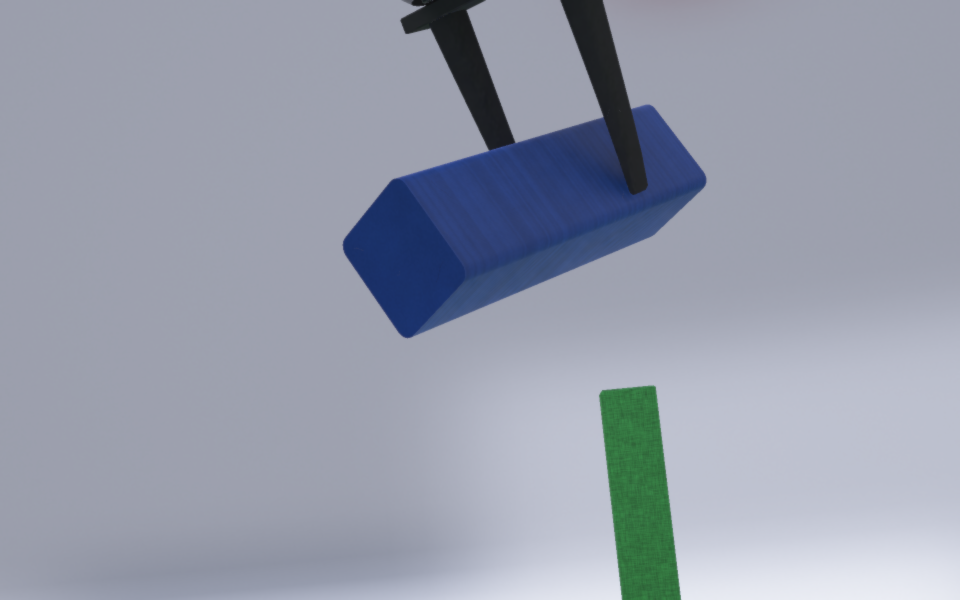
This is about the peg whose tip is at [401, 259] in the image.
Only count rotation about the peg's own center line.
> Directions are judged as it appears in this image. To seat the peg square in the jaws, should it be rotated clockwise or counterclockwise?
clockwise

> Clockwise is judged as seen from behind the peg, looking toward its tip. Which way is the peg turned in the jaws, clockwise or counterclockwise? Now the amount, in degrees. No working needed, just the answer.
22 deg clockwise

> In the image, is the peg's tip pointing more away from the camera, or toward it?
toward

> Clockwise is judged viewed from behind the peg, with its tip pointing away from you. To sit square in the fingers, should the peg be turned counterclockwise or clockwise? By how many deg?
22 deg counterclockwise

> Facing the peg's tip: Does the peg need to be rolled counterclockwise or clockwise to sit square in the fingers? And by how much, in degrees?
22 deg clockwise
